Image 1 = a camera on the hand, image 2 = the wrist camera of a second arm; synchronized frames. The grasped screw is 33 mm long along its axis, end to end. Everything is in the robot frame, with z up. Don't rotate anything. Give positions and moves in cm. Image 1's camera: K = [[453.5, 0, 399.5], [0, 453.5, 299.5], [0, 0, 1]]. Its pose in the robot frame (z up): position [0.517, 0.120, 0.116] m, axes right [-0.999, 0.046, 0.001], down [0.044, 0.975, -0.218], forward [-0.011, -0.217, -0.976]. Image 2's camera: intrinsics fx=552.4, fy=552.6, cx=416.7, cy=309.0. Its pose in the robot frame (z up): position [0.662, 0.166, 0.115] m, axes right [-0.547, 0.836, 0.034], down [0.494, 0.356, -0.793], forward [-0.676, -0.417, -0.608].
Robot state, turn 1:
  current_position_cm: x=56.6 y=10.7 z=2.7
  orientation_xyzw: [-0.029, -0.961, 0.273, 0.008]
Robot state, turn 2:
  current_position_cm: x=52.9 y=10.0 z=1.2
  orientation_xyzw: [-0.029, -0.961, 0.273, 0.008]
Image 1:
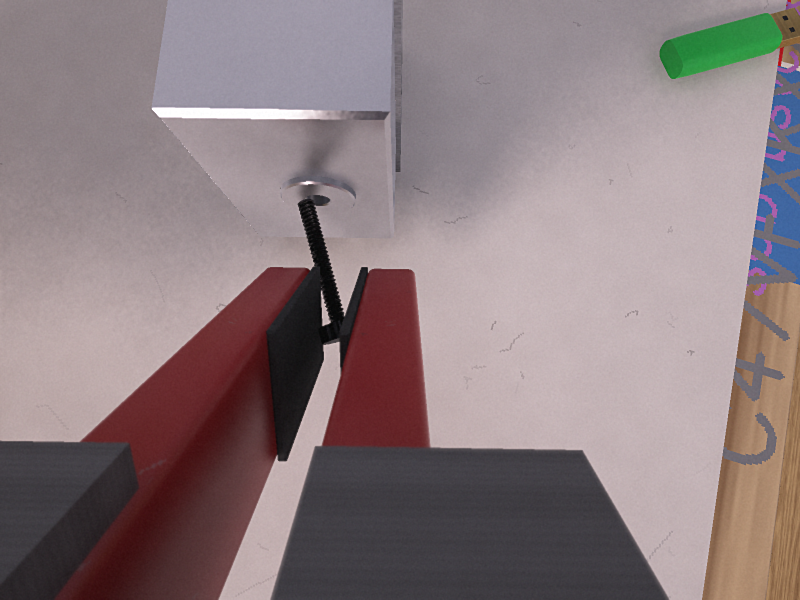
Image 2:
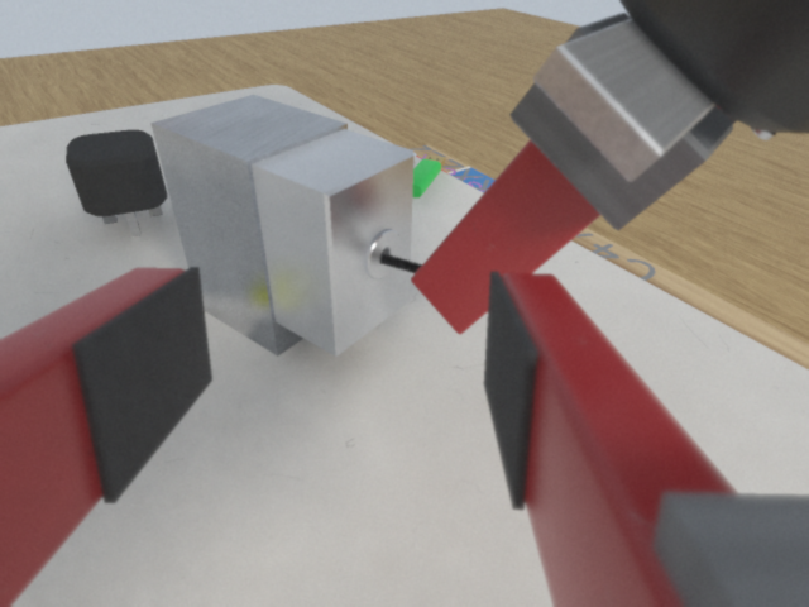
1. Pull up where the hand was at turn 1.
x=56.6 y=10.7 z=2.7
